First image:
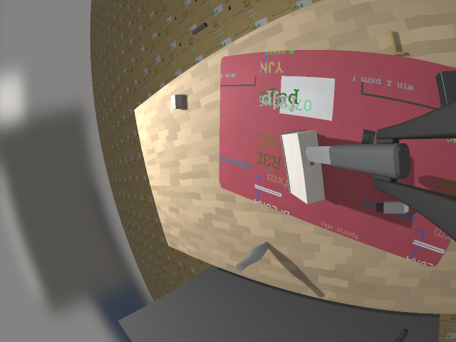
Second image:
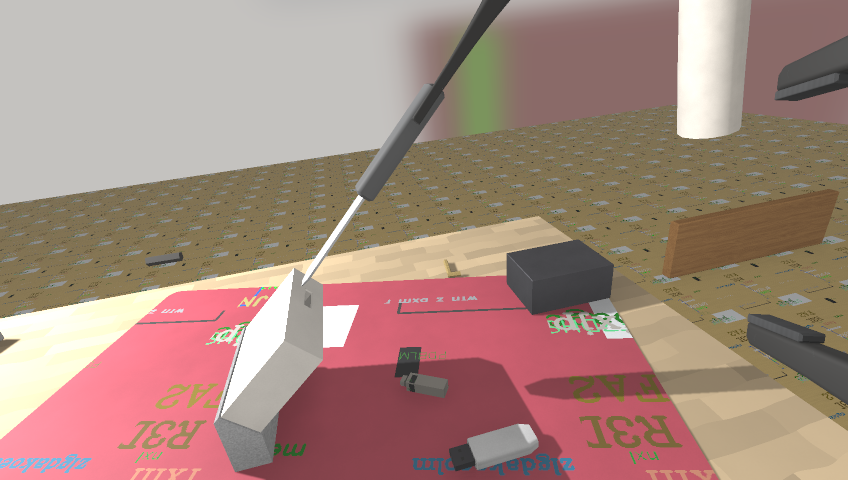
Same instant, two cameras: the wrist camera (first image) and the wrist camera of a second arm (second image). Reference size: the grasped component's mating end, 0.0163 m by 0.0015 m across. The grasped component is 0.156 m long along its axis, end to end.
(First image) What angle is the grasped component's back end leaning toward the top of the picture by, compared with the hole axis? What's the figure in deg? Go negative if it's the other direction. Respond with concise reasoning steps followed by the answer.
Leading end at [306, 153]
50 mm back along its center line: [324, 154]
If it were straight, that would be at [327, 156]
The difference has a component of 1.4 px toward the top of the picture
At about 1.06 px/mm, that's 1.4 / 1.06 = 1.3 mm
Its back end leans asin(1.3 / 50) = 1° that way, so its leading end points toward the bottom of the picture
Final answer: 1
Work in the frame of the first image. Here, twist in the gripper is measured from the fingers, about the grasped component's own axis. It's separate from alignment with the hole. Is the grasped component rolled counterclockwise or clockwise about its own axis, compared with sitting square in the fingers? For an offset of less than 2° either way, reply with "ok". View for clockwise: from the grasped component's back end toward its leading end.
counterclockwise
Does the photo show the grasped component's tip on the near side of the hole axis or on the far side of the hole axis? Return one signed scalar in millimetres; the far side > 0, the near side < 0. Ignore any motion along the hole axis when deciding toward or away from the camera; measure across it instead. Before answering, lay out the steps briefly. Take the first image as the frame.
The first image: leading end at [306, 153], hole at [311, 157]
The second image: leading end at [302, 283], hole at [308, 298]
Let g be the gap along the axis, d the offset away from the first image's camera, and s the offset downward in the first image
s ≈ -3.0 mm
In the first image it looks -6.8 mm out along the axis: 0.44 g + 0.9 d + 0.01 s = -6.8
In the second image it looks 5.3 mm out along the axis: 0.9 g - 0.01 d - 0.44 s = 5.3
Solving: g = 4.3 mm, d = -9.6 mm
Final answer: -9.6
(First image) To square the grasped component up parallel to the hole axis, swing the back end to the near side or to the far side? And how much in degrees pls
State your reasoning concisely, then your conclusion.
If it were straight, the grasped component would be seen about 25° from end-on
It's seen about 20° from end-on
Its back end leans 25 - 20 = 5° to the near side, so its leading end points to the far side
Final answer: far side, 5°
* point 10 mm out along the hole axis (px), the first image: [315, 157]
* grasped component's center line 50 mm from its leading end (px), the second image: [342, 224]
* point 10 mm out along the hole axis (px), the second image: [317, 287]
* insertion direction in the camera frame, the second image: [-0.64, 0.75, 0.17]
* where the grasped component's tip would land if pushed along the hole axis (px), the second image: [298, 288]
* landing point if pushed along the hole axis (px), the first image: [304, 153]
